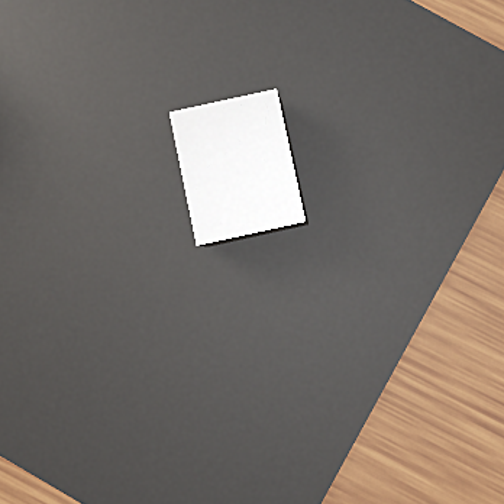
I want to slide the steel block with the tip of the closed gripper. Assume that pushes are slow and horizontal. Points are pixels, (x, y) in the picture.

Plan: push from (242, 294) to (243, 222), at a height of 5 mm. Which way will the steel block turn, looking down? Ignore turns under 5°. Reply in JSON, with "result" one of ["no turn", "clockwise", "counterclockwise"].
{"result": "no turn"}
